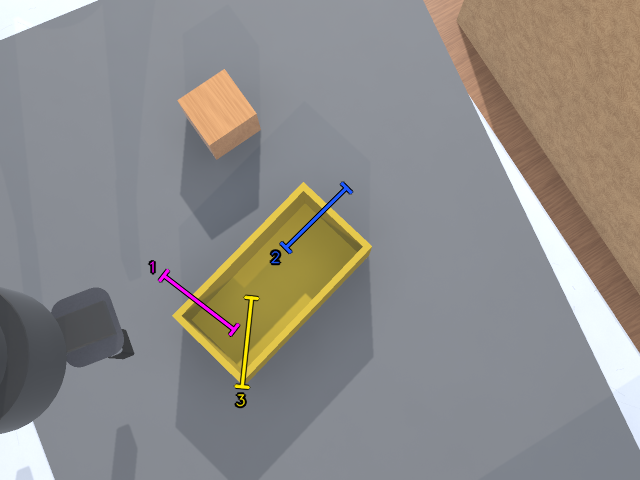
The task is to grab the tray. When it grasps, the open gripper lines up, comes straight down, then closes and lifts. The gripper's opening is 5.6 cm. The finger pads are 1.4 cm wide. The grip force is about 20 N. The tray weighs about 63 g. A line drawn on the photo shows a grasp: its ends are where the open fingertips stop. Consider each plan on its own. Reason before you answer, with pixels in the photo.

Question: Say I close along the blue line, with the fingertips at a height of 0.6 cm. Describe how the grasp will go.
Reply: Open fingertips: [285, 247] and [346, 187]
Way in: clear.
The fingers overlap it by 3.6 cm from their tips.
Width at the pads: 0.3 cm
Once gripped, the pads press on it head-on.
Weight: about 63 g
Center of mass: [275, 285], 5.6 cm horizontally from the middle of where it's gripped
The pads can hold that.
Answer: It's held firmly, and lifts cleanly.

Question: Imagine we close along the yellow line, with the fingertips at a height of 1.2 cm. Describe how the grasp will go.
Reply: Open fingertips: [242, 386] and [251, 297]
Way in: clear.
The fingers overlap it by 2.9 cm from their tips.
Width at the pads: 1.3 cm
Once gripped, the pads press on it about 20° from head-on.
Weight: about 63 g
Center of mass: [275, 285], 5.9 cm horizontally from the middle of where it's gripped
The pads can hold that.
Answer: It's held firmly, and lifts cleanly.
